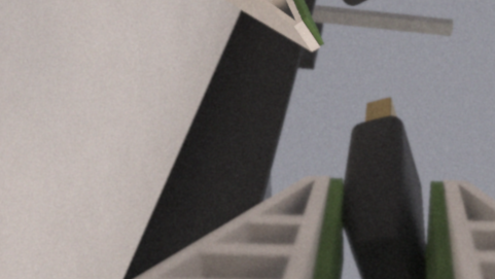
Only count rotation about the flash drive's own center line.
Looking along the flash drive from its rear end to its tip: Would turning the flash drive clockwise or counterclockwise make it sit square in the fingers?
clockwise
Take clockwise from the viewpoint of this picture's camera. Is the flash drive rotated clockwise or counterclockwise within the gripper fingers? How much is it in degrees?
17 deg counterclockwise
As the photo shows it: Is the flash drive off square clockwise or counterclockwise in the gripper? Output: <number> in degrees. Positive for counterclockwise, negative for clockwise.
17
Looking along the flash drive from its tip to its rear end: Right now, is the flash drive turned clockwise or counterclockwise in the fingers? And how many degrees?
17 deg clockwise
